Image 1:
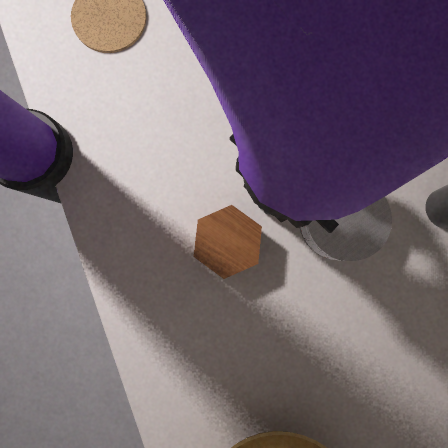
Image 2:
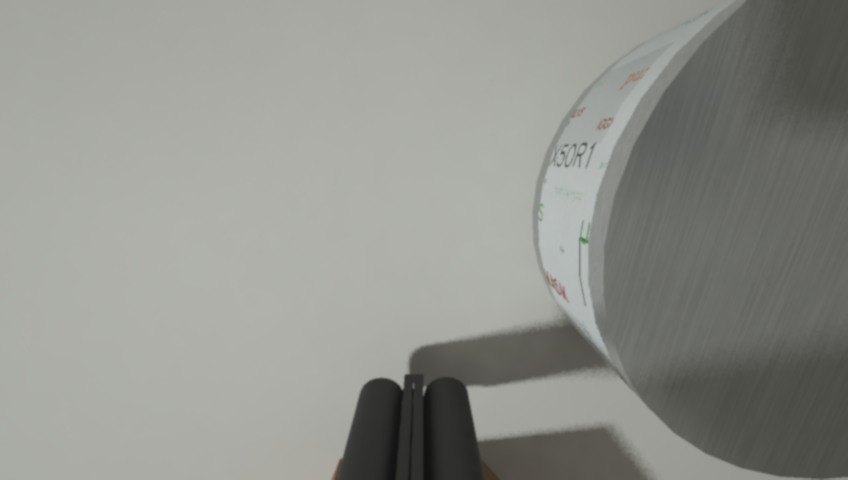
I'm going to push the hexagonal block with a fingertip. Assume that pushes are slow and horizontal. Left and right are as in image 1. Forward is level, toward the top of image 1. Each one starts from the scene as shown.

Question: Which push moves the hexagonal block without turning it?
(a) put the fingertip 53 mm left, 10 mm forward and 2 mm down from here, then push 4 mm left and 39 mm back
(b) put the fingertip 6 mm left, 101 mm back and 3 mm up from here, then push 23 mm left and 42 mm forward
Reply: (b)

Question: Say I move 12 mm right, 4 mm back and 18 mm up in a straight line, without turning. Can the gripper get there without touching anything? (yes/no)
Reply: yes

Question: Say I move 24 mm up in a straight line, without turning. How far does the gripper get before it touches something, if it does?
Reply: All the way

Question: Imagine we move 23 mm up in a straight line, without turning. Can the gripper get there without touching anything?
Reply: Yes
